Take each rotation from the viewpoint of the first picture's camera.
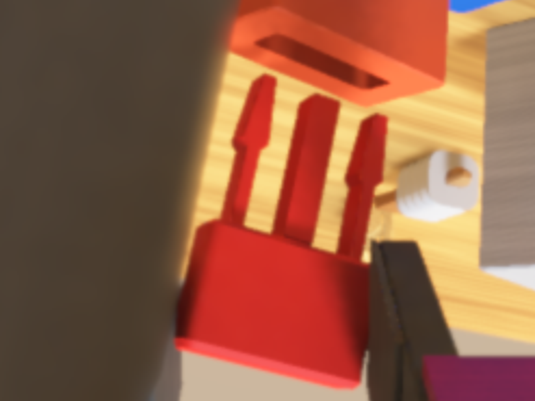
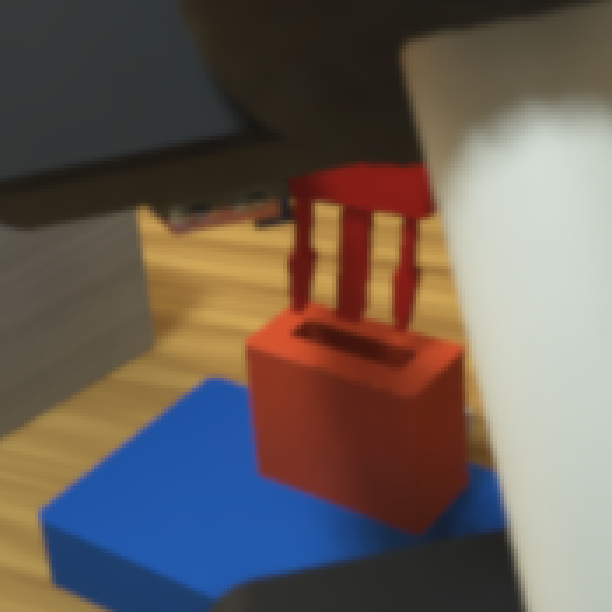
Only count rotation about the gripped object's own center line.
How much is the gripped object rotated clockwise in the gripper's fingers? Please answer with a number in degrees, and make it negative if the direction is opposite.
+23
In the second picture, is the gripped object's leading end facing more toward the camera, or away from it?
away
